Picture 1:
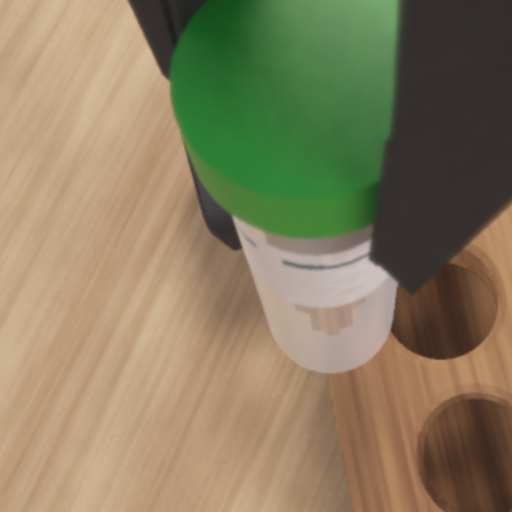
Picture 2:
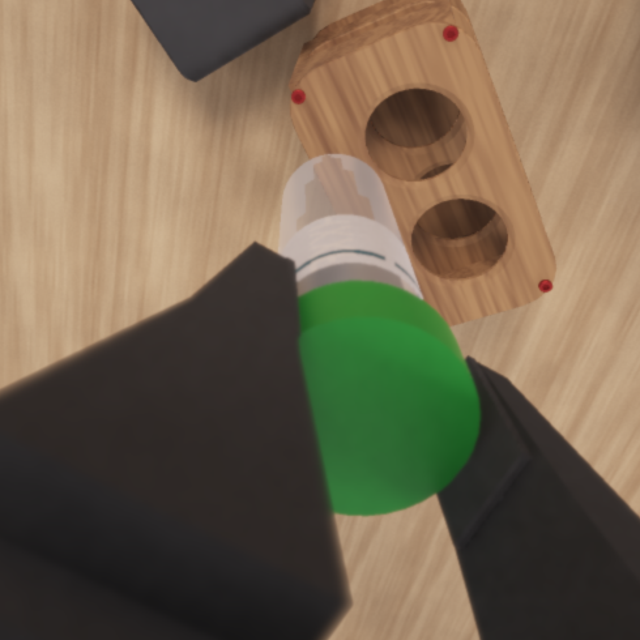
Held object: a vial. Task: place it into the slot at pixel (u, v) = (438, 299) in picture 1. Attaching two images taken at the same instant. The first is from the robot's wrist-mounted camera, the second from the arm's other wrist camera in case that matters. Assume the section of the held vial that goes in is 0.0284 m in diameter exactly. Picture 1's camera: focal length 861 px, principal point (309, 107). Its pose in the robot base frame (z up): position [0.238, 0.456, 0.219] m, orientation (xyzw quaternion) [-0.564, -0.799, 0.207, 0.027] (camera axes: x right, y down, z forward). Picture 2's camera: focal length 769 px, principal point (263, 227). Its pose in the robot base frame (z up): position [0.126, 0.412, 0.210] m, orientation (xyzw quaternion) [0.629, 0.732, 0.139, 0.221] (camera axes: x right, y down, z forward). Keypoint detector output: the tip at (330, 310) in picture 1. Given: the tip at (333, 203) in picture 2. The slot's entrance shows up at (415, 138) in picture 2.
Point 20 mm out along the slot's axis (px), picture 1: (434, 285)
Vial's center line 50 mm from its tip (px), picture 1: (322, 231)
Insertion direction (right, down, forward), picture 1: [0.19, 0.36, 0.91]
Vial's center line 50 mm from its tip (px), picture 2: (343, 275)
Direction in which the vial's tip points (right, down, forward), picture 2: [0.05, -0.34, 0.94]
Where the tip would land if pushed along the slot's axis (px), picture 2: (339, 169)
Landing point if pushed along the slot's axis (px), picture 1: (345, 323)
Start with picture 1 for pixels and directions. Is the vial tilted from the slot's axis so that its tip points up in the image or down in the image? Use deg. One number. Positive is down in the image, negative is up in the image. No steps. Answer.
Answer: +8
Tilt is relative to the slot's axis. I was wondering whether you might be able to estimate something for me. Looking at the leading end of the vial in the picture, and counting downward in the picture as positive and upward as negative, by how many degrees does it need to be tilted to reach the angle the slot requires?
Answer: -8°
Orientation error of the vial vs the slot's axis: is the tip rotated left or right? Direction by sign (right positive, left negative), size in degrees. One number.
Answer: -8
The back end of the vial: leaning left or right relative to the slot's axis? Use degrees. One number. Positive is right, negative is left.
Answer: +8
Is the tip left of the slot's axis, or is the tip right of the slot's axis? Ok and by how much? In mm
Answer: Left, 23.6 mm
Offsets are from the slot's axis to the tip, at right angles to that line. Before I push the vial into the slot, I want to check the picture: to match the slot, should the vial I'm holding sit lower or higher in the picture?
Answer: higher
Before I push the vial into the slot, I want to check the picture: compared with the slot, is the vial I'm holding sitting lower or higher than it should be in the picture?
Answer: lower
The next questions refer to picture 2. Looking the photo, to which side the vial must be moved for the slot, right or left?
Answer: Right
